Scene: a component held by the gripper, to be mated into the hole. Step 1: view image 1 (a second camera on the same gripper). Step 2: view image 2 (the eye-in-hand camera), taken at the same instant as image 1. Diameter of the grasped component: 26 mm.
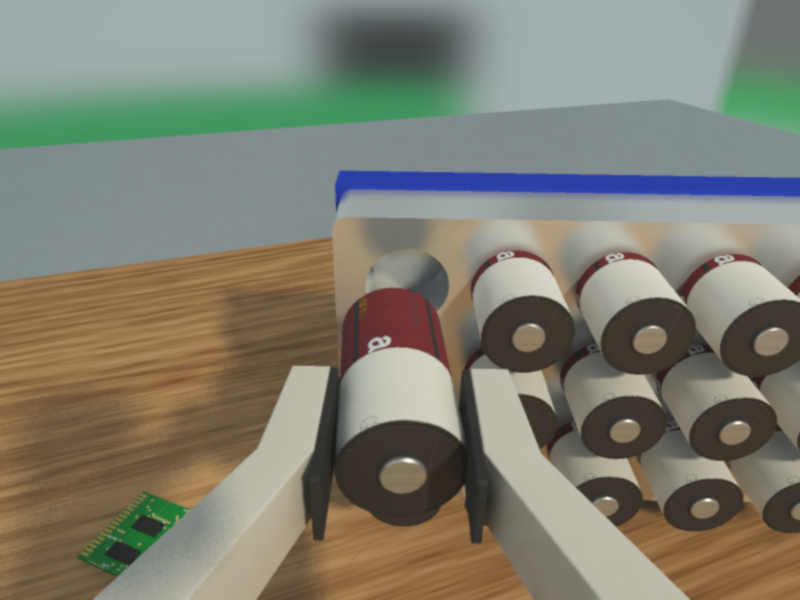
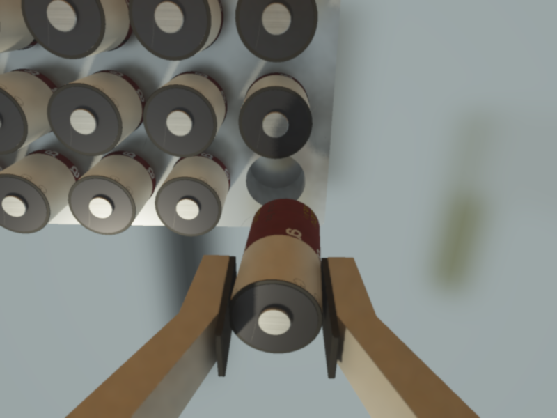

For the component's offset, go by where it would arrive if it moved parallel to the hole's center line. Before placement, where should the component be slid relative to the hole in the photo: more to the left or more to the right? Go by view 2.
It should be slid more to the left.
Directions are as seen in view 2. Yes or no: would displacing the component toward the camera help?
Yes
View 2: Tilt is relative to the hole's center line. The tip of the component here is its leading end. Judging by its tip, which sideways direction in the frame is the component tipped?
Right
